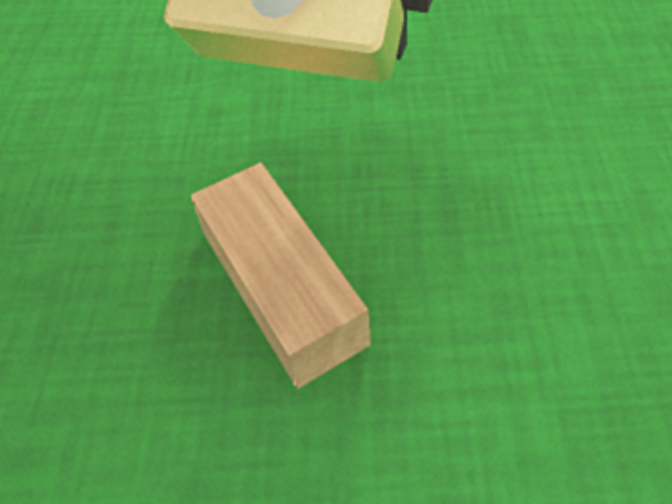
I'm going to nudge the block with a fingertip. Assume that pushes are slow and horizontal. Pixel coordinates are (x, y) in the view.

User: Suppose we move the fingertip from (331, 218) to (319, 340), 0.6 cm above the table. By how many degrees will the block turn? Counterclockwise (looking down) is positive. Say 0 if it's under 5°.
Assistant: -19
